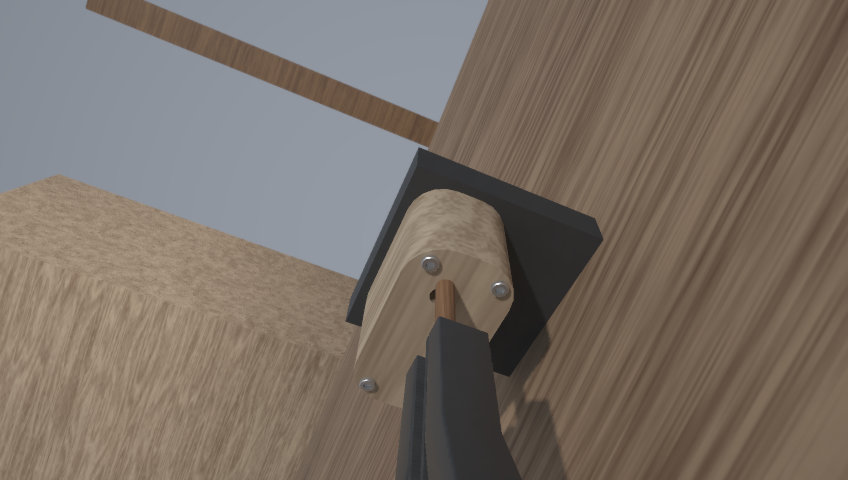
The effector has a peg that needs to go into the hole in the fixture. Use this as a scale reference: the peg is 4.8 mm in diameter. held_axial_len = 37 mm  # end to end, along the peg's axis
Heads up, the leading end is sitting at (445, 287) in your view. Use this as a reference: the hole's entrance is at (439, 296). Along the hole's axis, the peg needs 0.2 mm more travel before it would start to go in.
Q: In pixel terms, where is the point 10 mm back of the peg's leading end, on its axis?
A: (445, 312)

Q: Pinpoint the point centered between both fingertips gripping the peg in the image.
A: (446, 354)

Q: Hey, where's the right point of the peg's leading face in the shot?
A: (454, 287)

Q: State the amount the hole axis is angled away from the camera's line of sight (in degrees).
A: 37°

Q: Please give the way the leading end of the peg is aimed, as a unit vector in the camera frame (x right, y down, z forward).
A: [0.03, -0.53, 0.85]

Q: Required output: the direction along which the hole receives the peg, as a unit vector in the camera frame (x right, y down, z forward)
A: [0.02, -0.53, 0.85]

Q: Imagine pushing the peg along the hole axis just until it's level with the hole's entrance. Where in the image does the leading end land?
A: (445, 286)

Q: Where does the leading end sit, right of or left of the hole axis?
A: Right

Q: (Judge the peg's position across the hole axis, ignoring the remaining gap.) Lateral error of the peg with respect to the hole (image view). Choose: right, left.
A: Right

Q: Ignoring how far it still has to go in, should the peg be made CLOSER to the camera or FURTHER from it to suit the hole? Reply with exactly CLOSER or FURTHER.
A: FURTHER

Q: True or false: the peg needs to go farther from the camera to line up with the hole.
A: True
